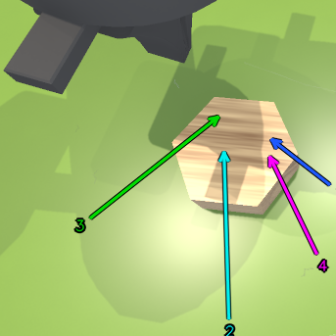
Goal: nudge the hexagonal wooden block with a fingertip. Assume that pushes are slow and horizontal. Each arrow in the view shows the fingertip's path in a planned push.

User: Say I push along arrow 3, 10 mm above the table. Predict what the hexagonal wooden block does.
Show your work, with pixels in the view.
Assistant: The push goes from (90, 217) to (217, 117).
In the view, it goes mostly right.
The center of mass is at (238, 155).
The push's line passes above the center of mass.
Pushing right, above the center of mass, turns it clockwise.
Answer: It slides, and turns clockwise by about 50° (seen from above).
